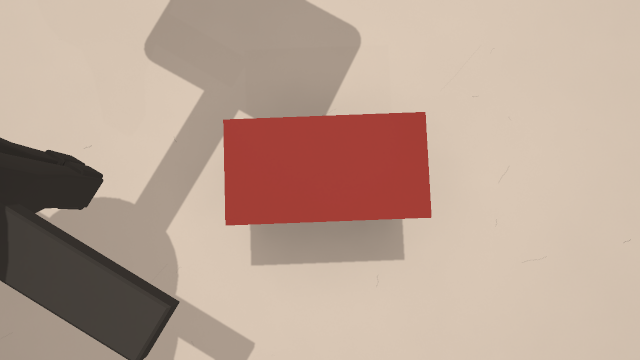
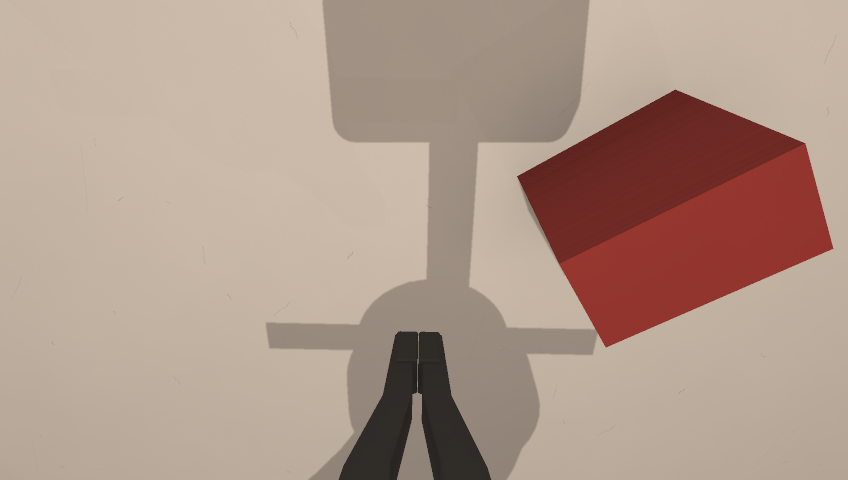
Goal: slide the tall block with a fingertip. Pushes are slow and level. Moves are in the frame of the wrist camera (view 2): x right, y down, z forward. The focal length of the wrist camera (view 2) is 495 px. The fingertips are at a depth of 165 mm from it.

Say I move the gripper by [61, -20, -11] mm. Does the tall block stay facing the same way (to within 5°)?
No.
